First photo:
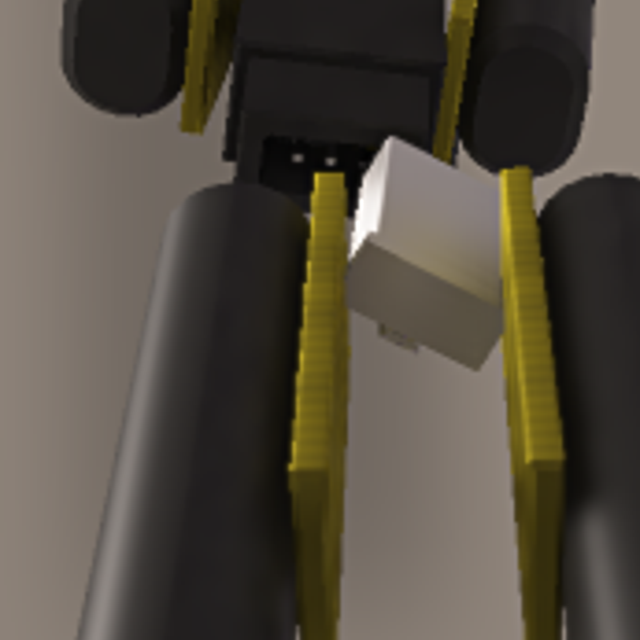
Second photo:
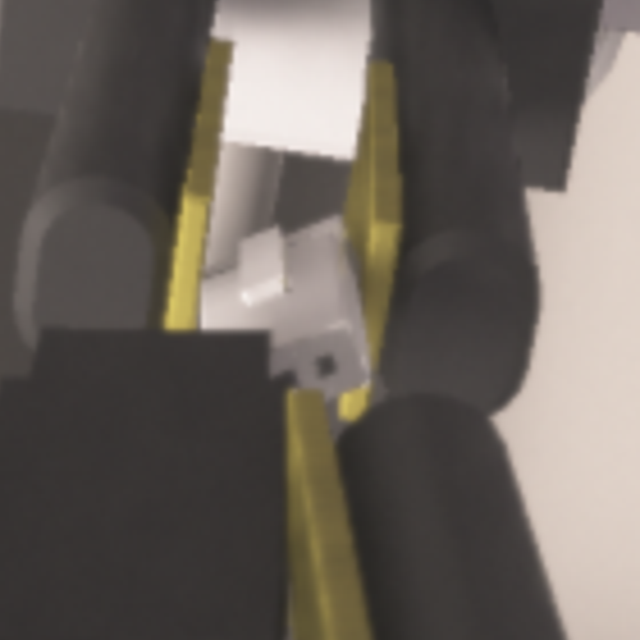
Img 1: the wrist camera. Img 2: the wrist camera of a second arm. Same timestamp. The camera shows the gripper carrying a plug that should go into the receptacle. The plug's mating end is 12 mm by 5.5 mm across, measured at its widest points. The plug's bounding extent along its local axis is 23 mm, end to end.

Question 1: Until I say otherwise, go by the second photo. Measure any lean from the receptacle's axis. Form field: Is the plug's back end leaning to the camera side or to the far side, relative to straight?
The back end leans 7° to the far side.
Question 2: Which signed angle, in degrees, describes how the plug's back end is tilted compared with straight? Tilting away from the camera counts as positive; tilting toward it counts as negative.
+7°
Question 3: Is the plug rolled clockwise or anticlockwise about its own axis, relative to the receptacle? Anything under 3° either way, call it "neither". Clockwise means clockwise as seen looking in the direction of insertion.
clockwise
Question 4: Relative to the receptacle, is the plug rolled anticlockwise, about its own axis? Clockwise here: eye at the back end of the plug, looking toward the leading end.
no
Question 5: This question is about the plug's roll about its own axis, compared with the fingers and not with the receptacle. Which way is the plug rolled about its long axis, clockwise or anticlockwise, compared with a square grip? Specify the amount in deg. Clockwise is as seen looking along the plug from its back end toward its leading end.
clockwise, 30°
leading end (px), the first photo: [433, 187]
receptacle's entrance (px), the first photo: [329, 169]
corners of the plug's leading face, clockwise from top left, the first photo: [390, 133], [506, 193], [475, 240], [360, 181]
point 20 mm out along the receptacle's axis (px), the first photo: [320, 292]
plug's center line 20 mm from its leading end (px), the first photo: [425, 288]
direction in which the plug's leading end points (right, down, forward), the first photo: [-0.06, -0.34, 0.94]
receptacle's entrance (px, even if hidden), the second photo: [159, 388]
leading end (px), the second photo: [287, 381]
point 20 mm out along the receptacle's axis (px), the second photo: [176, 270]
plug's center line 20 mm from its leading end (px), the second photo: [279, 289]
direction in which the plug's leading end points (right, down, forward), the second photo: [0.06, 0.32, -0.95]
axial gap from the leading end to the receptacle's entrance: 2 mm
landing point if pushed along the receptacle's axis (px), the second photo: [286, 391]
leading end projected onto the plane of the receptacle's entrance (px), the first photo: [433, 178]
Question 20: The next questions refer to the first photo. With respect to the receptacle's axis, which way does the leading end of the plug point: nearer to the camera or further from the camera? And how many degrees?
further, 7°
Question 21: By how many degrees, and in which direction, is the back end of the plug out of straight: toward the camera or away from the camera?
7°, toward the camera
